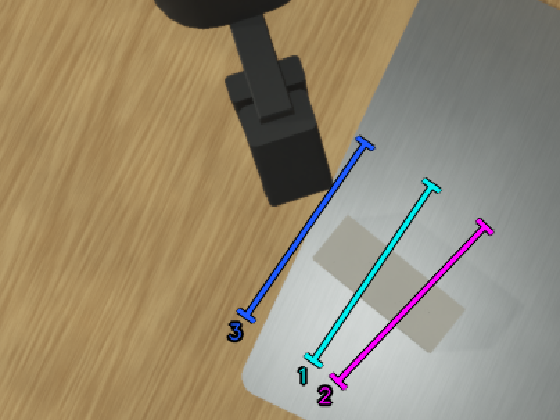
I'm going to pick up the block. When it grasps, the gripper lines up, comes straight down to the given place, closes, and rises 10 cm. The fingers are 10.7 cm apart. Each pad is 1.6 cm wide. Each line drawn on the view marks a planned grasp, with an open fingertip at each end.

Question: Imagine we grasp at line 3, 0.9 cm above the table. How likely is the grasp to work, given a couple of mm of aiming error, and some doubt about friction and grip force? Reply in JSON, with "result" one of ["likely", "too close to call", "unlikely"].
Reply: {"result": "unlikely"}
